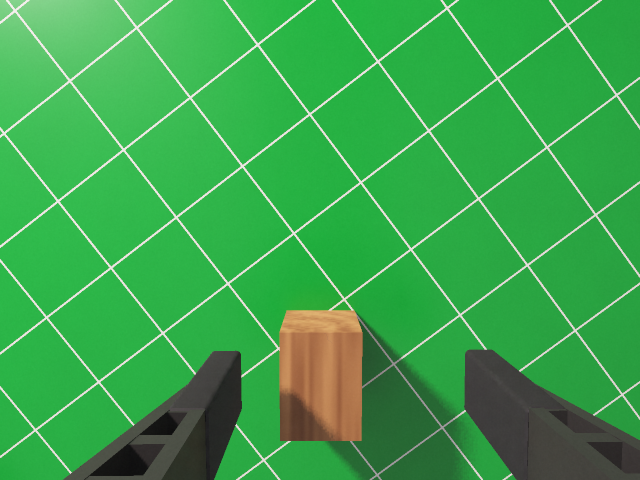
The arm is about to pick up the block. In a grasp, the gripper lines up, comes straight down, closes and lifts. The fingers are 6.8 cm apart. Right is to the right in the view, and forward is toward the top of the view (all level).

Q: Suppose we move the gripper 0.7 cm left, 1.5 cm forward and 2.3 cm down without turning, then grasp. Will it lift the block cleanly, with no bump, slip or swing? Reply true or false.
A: true

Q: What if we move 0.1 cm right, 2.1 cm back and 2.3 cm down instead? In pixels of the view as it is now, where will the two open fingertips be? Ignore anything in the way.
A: [255, 413] and [444, 412]

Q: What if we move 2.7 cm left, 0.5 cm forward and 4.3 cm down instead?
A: [192, 326] and [361, 326]

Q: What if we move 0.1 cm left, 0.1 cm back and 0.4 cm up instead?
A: [235, 389] and [464, 388]

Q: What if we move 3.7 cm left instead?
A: [119, 381] and [342, 380]

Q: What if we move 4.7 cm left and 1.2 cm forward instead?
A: [87, 341] and [311, 340]
